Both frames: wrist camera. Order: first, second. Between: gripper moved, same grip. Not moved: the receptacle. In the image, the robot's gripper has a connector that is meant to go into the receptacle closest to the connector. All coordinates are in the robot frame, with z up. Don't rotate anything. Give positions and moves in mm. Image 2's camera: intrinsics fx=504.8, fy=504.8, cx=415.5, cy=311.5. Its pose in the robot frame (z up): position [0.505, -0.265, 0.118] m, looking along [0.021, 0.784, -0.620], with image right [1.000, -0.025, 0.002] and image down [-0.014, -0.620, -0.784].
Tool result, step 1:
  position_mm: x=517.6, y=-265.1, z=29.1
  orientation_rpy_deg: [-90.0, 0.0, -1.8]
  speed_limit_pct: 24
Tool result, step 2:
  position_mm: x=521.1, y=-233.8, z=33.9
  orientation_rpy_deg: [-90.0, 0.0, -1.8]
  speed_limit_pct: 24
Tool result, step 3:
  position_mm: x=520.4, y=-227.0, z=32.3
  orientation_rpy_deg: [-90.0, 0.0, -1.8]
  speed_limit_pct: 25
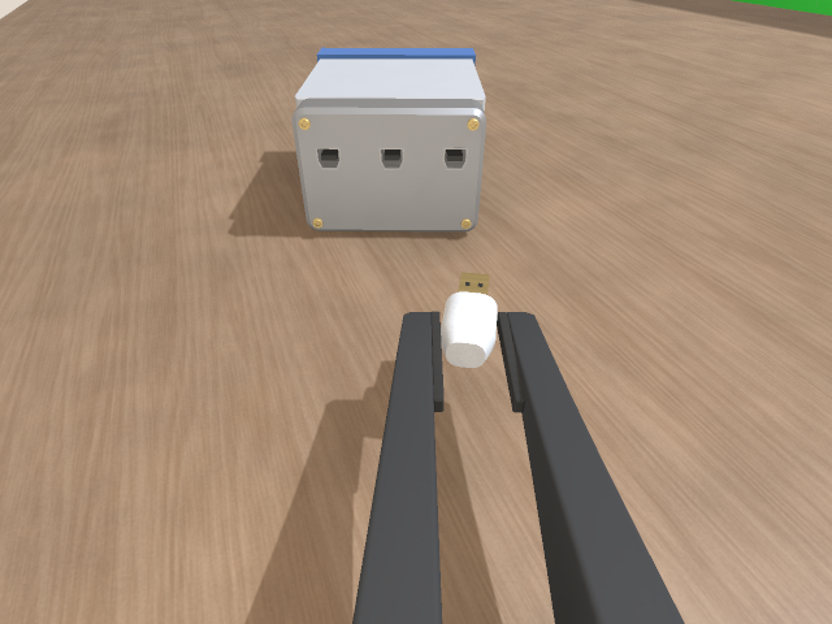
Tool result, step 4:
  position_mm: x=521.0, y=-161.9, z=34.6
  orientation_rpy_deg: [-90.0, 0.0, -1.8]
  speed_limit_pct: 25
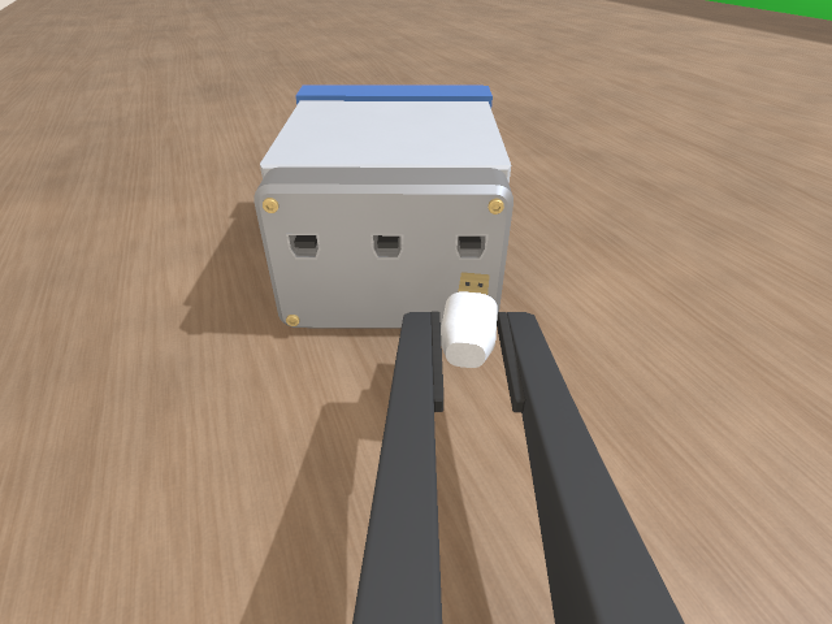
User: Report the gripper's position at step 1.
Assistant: x=517.6, y=-265.1, z=29.1

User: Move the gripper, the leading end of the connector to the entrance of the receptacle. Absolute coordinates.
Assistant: x=521.5, y=-146.6, z=37.5
